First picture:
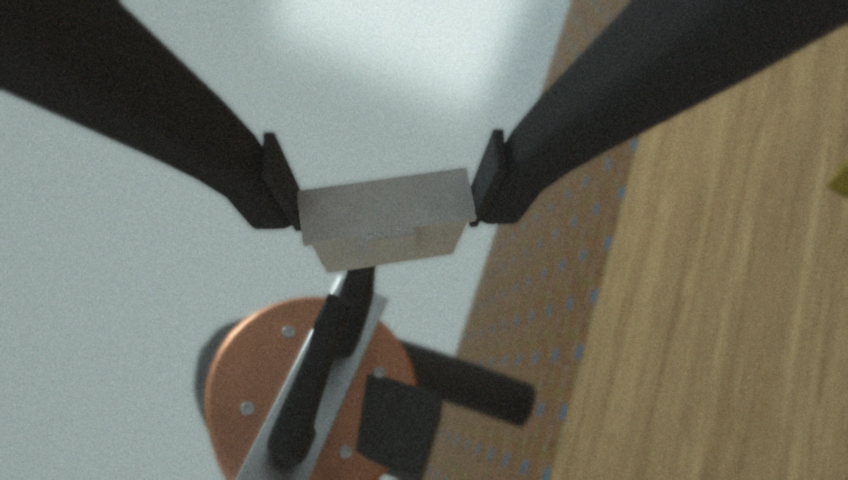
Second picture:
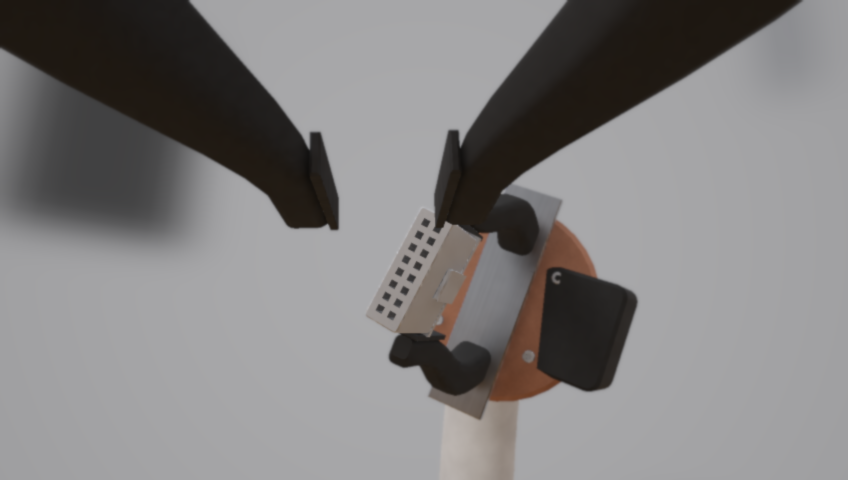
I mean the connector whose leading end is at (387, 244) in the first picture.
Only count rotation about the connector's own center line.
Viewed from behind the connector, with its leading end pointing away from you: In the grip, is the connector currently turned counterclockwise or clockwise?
Counterclockwise
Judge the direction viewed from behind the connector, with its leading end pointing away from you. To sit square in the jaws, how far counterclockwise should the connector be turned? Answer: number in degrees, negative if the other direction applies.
-7
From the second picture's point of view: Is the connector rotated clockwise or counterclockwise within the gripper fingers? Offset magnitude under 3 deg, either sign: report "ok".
Clockwise
